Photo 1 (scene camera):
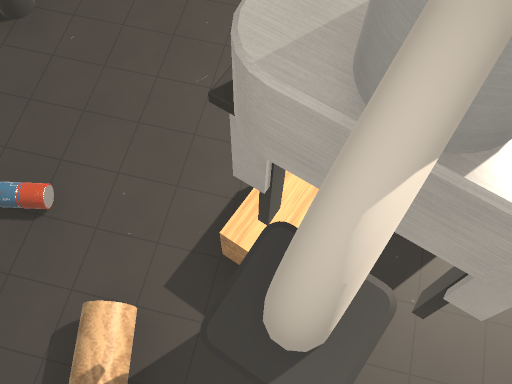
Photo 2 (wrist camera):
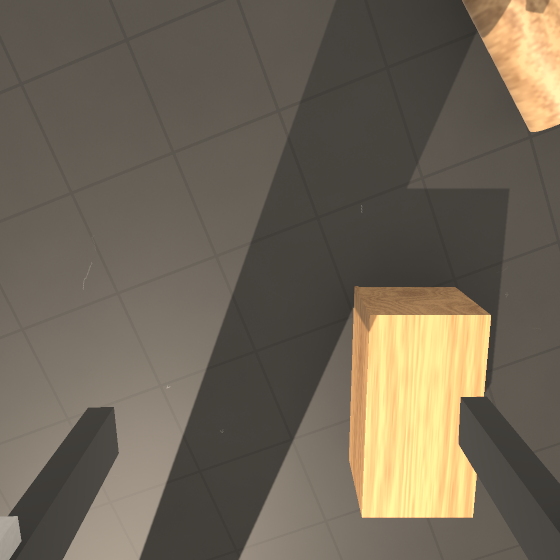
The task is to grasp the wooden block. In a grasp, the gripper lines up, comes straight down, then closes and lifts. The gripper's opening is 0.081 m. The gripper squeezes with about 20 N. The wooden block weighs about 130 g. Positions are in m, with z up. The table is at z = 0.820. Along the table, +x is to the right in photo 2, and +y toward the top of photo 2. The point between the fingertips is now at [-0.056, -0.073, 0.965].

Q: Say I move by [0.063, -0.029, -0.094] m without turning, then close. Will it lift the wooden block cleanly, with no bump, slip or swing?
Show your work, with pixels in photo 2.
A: Open fingertips: [337, 383] and [534, 377]
Their height above the table: 0.051 m
Way in: clear.
Between the pads: nothing. They close 0.003 m short of it.
Answer: No

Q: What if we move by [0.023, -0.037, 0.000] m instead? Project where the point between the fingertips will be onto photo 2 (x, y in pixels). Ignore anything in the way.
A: [379, 557]

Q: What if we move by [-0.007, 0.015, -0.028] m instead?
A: [259, 328]

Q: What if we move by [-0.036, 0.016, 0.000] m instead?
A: [130, 360]

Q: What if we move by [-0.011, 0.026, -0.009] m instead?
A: [240, 309]
